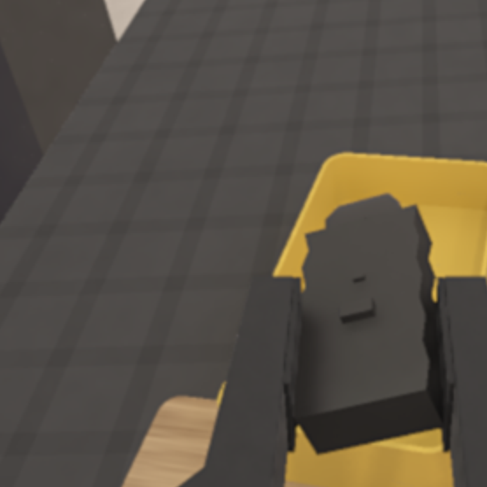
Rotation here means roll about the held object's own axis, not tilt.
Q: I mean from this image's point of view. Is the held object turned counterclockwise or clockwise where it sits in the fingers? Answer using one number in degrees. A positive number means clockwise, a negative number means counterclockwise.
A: -19.2
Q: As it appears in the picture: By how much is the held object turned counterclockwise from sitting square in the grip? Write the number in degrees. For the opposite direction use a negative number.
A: 19.2
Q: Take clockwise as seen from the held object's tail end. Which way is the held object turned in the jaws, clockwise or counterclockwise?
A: Counterclockwise
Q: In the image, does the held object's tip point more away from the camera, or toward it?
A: Away
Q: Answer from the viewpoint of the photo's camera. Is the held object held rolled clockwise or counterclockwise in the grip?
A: Counterclockwise
